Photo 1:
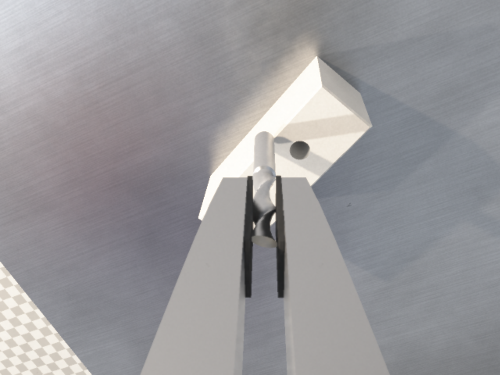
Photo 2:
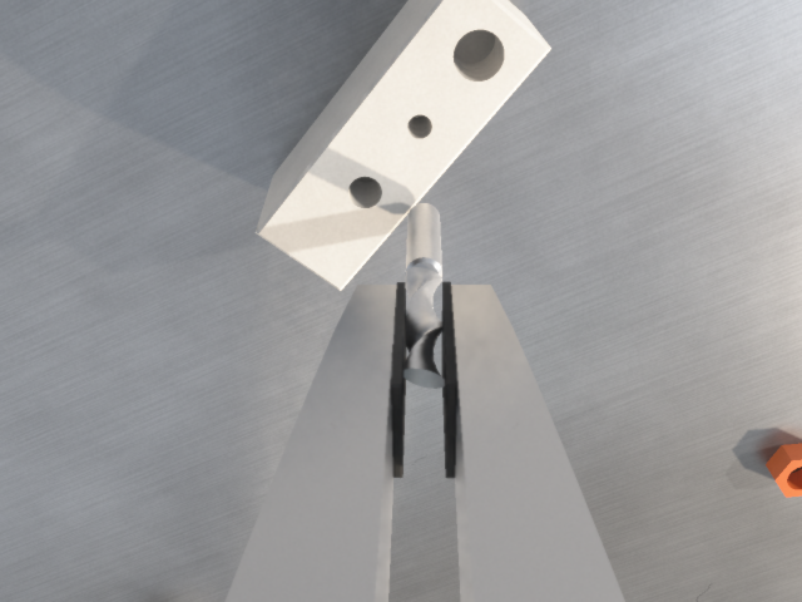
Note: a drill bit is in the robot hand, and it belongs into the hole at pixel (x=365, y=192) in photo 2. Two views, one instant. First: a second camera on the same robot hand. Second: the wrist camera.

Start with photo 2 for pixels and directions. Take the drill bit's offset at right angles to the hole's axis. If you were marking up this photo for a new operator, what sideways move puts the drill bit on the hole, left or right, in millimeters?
Left, 13.6 mm
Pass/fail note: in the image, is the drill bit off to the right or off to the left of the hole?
Off to the right
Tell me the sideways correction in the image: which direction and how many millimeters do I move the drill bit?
Left, 13.6 mm
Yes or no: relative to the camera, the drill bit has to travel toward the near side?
Yes
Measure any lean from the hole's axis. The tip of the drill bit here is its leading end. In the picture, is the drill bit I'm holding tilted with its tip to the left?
No
